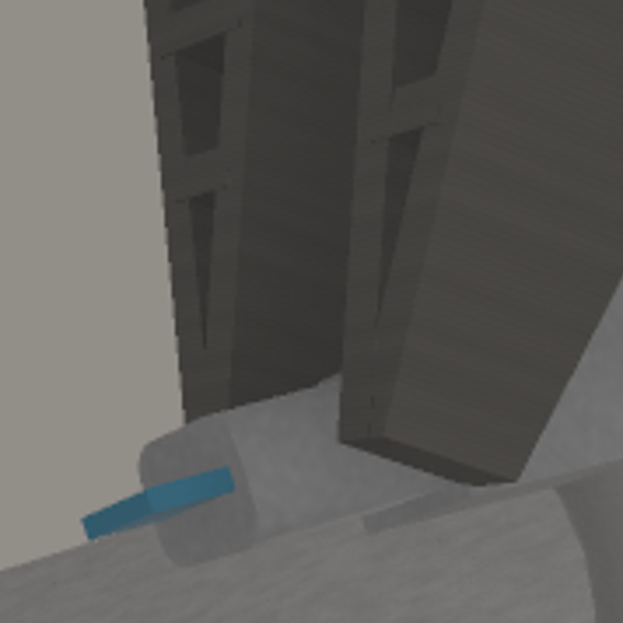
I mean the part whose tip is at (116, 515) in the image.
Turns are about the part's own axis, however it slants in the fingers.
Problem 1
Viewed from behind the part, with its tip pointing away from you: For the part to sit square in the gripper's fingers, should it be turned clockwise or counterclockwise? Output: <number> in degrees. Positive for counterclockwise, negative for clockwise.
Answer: 9.5

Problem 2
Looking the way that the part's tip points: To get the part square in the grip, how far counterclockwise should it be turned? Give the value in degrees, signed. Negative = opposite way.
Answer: 9.5
